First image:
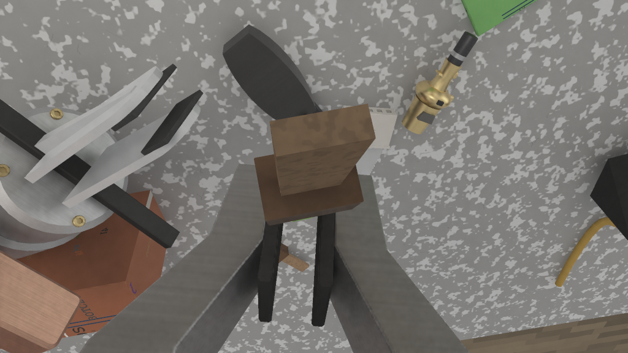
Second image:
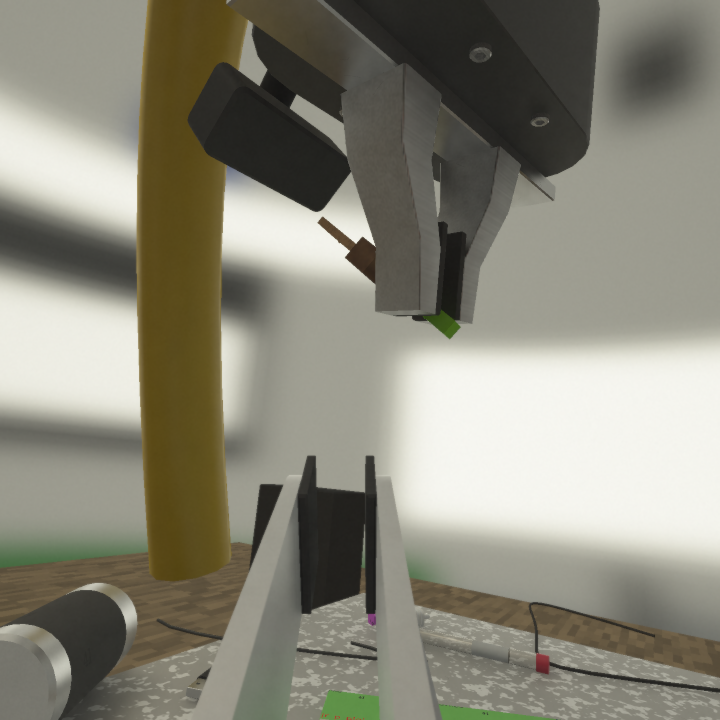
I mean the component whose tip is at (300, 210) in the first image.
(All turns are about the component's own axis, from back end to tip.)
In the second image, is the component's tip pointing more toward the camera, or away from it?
toward
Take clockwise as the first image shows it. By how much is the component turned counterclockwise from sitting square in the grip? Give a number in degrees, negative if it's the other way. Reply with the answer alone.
16
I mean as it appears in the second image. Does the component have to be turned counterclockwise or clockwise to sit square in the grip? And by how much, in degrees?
16 degrees counterclockwise
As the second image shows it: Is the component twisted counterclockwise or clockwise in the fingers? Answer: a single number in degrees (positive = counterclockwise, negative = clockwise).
-16
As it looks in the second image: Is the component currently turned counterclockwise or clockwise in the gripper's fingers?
clockwise
